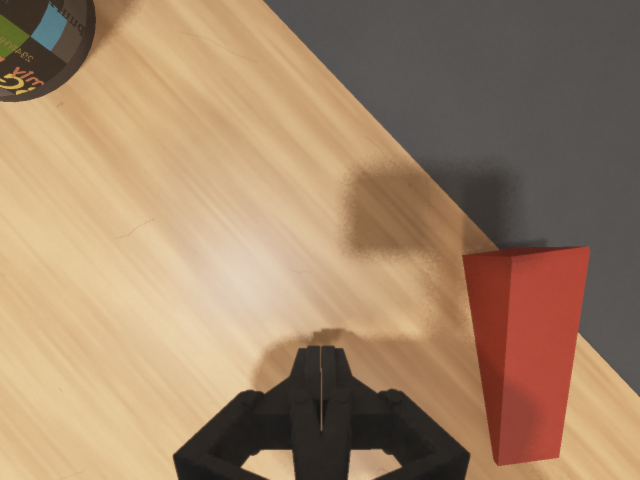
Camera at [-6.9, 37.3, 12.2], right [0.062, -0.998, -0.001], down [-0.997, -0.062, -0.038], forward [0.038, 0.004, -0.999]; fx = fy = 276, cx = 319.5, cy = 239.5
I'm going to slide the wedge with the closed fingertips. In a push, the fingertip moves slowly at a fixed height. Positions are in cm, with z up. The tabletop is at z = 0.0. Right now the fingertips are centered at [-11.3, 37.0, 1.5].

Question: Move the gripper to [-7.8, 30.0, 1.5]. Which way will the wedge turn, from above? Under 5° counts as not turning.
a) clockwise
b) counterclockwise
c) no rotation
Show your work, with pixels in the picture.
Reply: The push goes from [320, 363] to [506, 285].
In the picture, it goes mostly right.
The center of mass is at [520, 331]. Projected to the push's height, it's at [527, 334].
The push's line passes above the center of mass.
Pushing right, above the center of mass, turns it clockwise.
Answer: a
